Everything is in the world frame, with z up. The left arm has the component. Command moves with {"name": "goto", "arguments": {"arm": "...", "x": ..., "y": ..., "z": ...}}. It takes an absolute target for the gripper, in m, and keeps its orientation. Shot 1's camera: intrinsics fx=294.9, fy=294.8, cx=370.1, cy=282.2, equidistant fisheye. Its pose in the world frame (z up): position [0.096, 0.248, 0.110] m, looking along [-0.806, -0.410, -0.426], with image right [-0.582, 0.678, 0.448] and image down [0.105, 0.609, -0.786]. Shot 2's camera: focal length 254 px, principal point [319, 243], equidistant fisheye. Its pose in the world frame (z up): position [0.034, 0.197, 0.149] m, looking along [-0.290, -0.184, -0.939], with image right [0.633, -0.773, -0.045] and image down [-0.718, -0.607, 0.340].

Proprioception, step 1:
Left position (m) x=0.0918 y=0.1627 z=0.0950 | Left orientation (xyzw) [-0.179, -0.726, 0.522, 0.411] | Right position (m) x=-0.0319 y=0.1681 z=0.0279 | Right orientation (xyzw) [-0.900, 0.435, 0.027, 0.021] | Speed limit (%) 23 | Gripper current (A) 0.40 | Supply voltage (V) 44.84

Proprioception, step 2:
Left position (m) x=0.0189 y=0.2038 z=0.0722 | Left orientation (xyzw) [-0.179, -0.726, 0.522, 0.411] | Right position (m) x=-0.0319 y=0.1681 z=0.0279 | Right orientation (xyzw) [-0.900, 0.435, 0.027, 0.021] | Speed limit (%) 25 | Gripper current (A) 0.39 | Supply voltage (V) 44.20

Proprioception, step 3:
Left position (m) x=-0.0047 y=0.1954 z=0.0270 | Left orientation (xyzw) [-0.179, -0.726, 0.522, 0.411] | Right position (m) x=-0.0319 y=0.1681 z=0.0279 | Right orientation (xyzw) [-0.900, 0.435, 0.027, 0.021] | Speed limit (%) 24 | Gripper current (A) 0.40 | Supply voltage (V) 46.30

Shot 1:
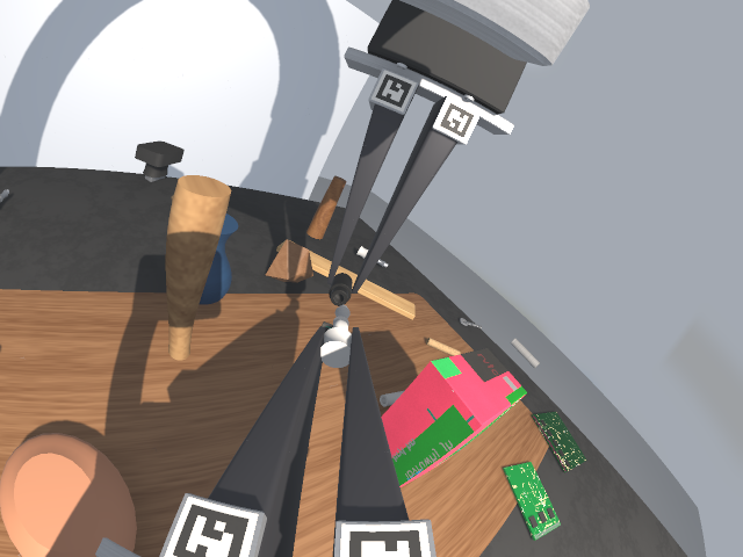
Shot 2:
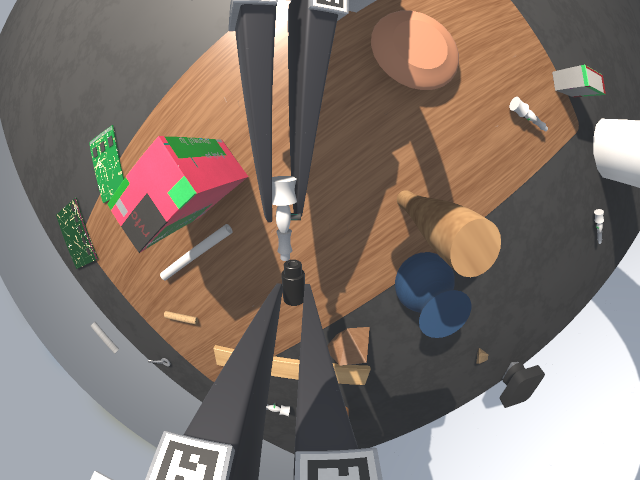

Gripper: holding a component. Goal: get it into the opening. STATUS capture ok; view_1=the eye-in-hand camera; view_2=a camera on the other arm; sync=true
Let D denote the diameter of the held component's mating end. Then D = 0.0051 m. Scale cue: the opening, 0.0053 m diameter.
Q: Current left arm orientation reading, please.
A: [-0.179, -0.726, 0.522, 0.411]
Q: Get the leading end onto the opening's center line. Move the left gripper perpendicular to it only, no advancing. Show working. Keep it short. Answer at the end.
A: Now at x=-0.0047 y=0.1954 z=0.0270
Move by x=0.0024 y=-0.0040 z=0.0045
x: -0.0047 + 0.0024 = -0.0023
y: 0.1954 - 0.0040 = 0.1914
z: 0.0270 + 0.0045 = 0.0315
Answer: {"name": "goto", "arguments": {"arm": "left", "x": -0.0023, "y": 0.1914, "z": 0.0315}}
